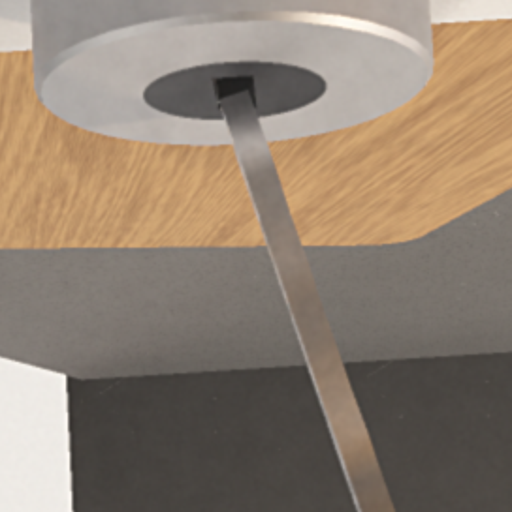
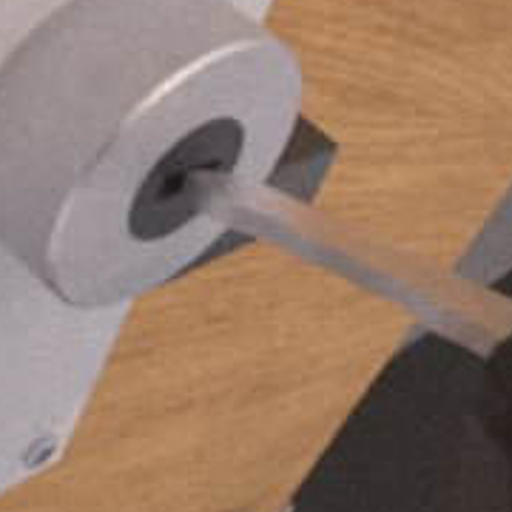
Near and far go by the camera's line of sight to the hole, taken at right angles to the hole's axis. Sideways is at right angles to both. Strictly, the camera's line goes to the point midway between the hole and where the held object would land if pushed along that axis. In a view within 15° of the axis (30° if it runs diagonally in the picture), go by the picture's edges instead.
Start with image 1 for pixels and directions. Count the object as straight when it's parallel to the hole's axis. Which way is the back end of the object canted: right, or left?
It's canted right.

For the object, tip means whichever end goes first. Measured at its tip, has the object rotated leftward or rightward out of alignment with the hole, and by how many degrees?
Leftward, 15°

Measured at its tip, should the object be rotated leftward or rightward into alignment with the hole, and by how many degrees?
Rightward, 15°
